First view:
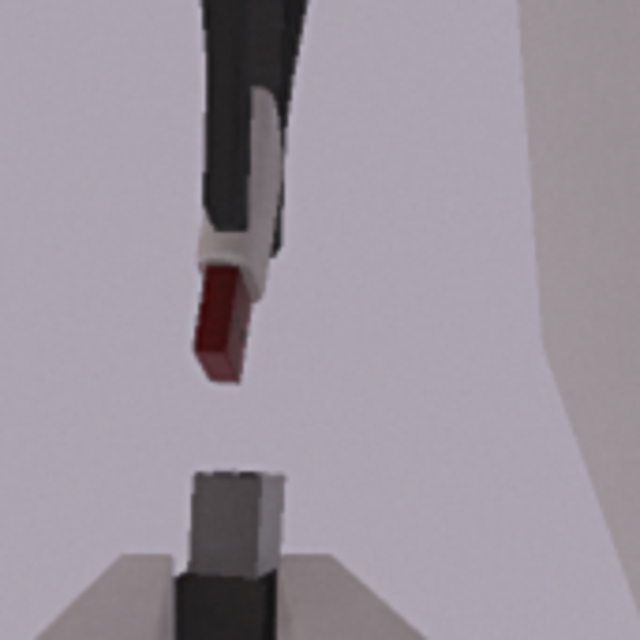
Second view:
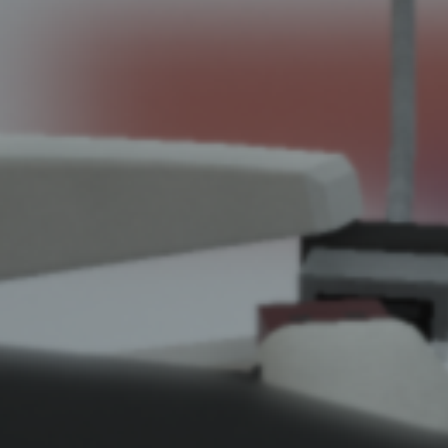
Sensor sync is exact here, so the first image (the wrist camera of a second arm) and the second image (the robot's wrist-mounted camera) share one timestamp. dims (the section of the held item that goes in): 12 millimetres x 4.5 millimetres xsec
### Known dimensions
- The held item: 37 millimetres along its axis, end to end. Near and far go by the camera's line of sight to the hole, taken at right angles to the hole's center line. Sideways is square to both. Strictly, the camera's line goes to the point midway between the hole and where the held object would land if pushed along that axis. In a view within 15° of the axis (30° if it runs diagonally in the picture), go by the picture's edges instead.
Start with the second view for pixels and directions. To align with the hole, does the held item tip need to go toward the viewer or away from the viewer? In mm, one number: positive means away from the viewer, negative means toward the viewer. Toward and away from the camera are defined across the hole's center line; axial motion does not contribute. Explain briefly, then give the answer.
The second view: tip at (317, 322), hole at (373, 319)
The first view: tip at (216, 368), hole at (241, 472)
Let g be the gap along the axis, d the offset away from the second view's camera, and s the offset to the right in the second view
s ≈ -5.2 mm
In the second view it looks 2.0 mm out along the axis: 0.27 g + 0.96 d + 0.05 s = 2.0
In the first view it looks 13.3 mm out along the axis: 1.0 g - 0.02 d + 0.03 s = 13.3
Solving: g = 13.4 mm, d = -1.4 mm
Answer: 1.4

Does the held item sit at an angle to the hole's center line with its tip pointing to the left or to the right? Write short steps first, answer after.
Tip at (317, 322)
20 mm back along its center line: (358, 388)
If it were straight, that would be at (289, 382)
The difference has a component of 65.8 px to the right
At about 11.54 px/mm, that's 65.8 / 11.54 = 5.7 mm
Its rear end leans asin(5.7 / 20) = 17° that way, so its tip points to the left
Answer: left

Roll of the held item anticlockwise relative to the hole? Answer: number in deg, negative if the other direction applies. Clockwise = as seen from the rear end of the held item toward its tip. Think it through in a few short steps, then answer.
Across its tip, its midline runs from (256, 325) to (377, 319)
Matched to the hole, that would run from (256, 323) to (377, 320)
So it's rolled about 1° anticlockwise
Answer: 1
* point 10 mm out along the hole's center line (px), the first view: (245, 397)
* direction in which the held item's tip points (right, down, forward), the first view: [-0.15, 0.97, -0.19]
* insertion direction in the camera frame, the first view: [-0.06, 0.99, 0.09]
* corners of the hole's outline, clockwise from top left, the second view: (315, 292), (434, 299), (431, 345), (313, 339)
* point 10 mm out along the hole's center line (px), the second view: (365, 344)
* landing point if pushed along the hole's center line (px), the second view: (332, 289)
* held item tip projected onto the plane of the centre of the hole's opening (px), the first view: (210, 471)
